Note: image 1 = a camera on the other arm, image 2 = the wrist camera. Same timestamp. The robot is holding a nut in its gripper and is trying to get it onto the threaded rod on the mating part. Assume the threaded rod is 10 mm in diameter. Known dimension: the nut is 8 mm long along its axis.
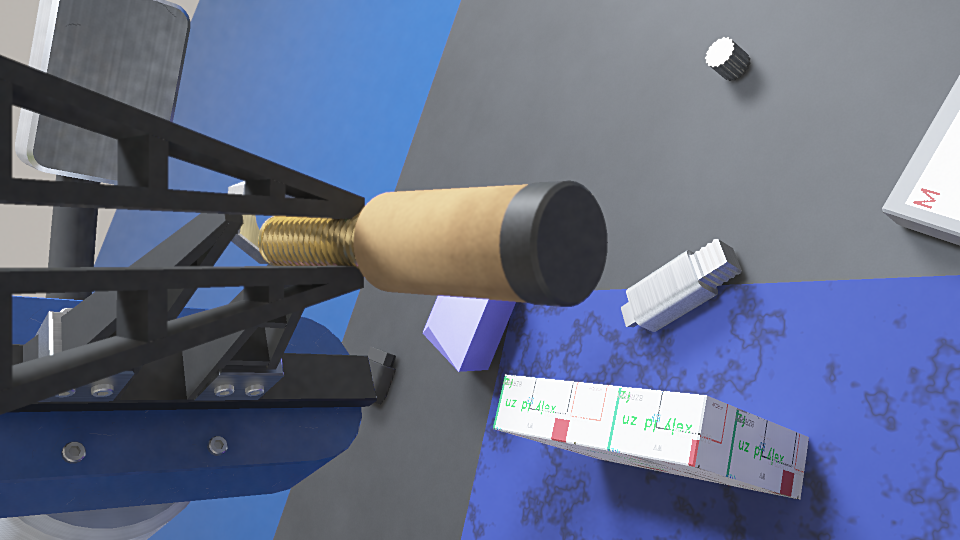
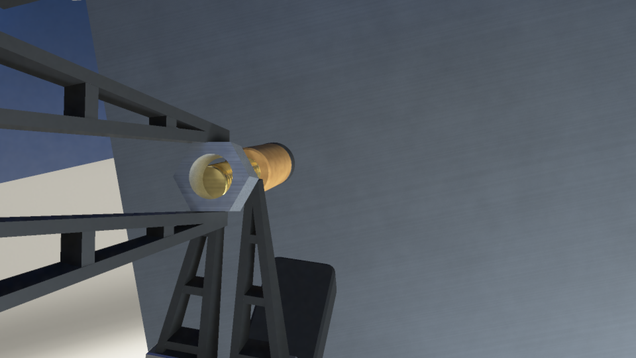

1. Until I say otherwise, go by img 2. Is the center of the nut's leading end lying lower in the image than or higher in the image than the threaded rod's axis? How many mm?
0.3 mm higher

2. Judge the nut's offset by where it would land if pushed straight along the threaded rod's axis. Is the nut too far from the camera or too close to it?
Too close to the camera, by 5.3 mm.

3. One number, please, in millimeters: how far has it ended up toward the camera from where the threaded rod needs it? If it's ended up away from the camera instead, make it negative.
+5.3 mm

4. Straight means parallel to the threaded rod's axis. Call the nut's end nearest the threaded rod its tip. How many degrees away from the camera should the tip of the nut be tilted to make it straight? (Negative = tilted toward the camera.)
-3°

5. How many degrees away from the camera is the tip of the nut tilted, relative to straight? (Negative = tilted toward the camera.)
3°

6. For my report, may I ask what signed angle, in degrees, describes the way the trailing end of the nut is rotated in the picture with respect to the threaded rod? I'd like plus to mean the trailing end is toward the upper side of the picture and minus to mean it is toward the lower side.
+9°

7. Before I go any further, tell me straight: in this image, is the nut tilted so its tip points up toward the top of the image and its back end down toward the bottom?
No
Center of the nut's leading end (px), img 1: (282, 216)
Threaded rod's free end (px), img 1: (280, 241)
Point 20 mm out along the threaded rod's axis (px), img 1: (225, 240)
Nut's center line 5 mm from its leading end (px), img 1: (272, 216)
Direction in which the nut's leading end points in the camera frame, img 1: [0.60, 0.02, -0.80]
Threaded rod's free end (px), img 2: (208, 184)
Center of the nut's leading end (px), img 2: (223, 178)
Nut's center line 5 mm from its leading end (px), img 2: (215, 177)
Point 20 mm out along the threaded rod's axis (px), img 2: (174, 195)
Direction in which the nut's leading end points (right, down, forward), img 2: [0.16, 0.06, 0.99]
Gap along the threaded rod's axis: 3.1 mm
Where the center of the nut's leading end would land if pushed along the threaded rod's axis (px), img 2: (227, 177)
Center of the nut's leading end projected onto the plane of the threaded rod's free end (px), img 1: (291, 215)
